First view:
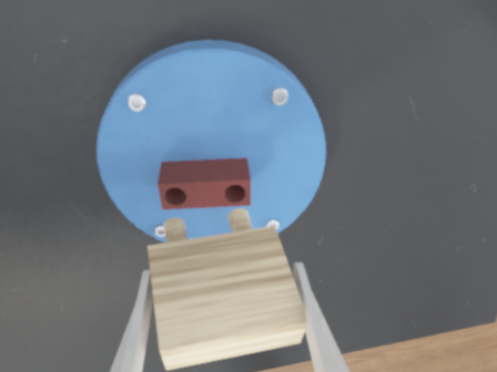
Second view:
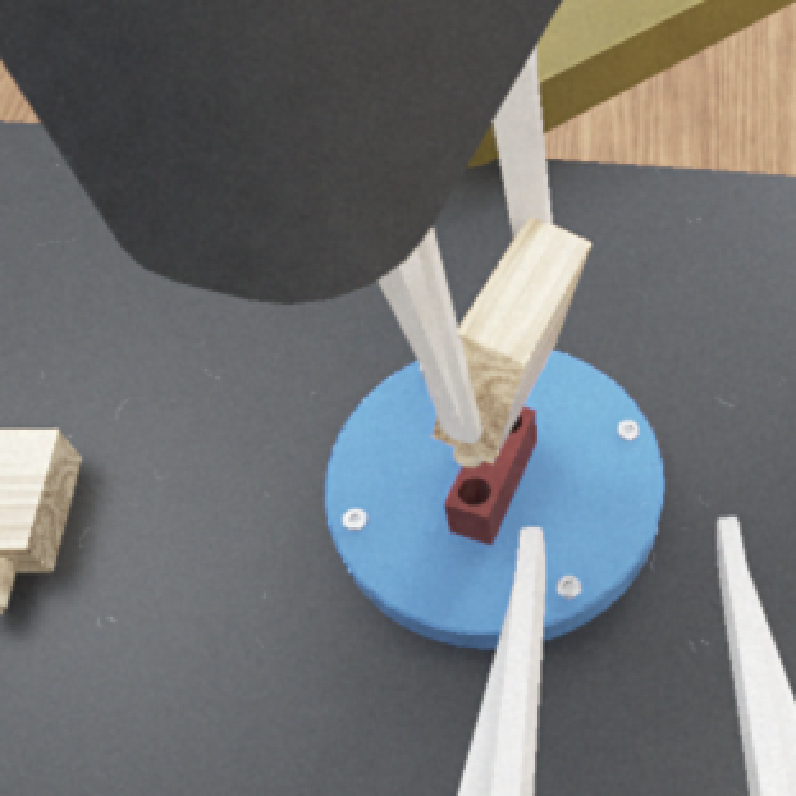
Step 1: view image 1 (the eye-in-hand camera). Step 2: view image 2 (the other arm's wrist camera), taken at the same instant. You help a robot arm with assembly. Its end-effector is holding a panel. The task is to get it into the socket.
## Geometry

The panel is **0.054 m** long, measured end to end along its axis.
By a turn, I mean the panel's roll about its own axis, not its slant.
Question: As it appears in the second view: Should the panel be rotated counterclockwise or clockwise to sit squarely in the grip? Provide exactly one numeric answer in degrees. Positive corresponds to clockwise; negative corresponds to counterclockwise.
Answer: -2
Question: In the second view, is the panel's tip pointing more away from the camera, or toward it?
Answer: Away
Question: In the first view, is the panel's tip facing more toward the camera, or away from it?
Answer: Away
